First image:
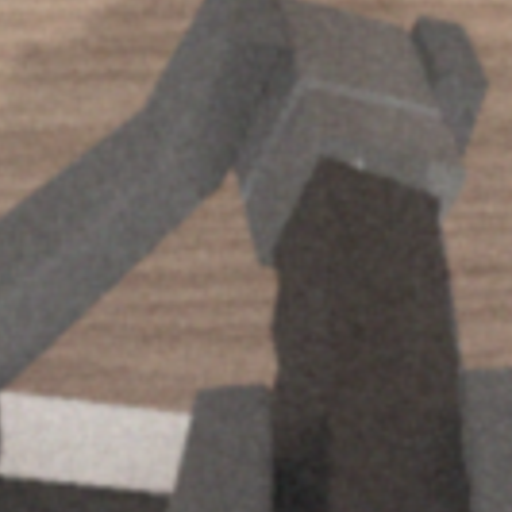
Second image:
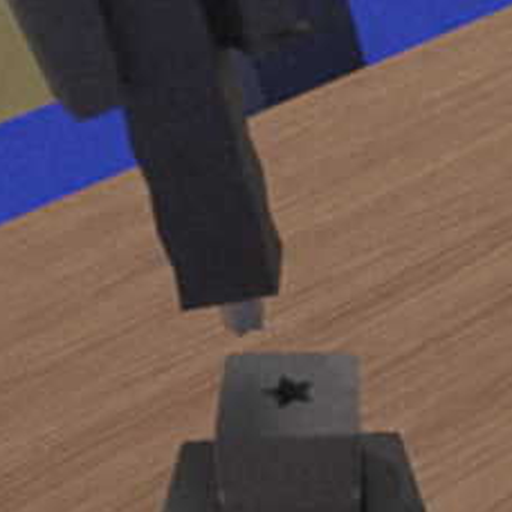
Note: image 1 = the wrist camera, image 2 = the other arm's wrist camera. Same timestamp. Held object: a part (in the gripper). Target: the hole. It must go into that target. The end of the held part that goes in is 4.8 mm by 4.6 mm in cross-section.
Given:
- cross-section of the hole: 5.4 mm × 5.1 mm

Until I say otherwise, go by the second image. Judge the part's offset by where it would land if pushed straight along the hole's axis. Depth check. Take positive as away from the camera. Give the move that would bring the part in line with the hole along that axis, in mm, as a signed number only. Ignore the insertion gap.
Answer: -7
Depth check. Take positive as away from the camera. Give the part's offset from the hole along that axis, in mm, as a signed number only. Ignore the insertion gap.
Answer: +7
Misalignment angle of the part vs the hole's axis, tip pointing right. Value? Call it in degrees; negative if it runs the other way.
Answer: +11
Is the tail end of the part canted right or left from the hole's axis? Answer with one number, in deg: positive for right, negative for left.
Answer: -11
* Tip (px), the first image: (353, 180)
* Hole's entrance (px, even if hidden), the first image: (362, 217)
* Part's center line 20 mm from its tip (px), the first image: (361, 334)
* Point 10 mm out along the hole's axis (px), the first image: (388, 293)
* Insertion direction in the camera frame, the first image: [-0.25, -0.47, 0.84]
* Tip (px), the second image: (247, 325)
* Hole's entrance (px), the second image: (289, 391)
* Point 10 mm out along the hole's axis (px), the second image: (287, 311)
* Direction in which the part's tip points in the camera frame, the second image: [0.20, 0.90, 0.40]
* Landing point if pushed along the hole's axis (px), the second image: (248, 357)
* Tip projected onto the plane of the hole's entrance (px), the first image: (343, 149)
